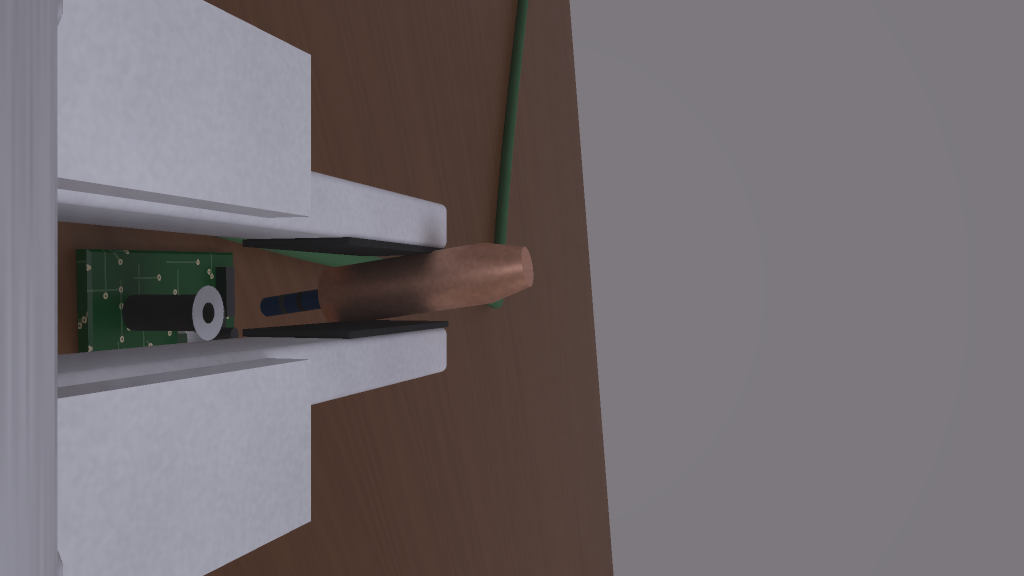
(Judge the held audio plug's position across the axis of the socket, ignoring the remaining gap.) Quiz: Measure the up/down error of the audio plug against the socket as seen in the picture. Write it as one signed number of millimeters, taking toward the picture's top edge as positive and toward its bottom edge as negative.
+1.0 mm
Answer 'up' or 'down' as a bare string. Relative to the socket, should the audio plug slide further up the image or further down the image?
down
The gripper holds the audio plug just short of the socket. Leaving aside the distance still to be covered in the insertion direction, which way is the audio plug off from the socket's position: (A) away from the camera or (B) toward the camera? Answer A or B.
A
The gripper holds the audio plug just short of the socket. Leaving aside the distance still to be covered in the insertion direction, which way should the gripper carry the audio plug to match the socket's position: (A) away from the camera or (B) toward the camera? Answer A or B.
B
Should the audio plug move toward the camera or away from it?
toward
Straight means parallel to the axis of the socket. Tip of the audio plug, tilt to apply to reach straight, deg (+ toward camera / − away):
4.7°
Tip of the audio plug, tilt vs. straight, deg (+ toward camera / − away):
-4.7°
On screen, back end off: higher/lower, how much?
Higher, 7.8°
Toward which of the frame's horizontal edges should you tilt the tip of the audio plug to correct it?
Toward the top edge
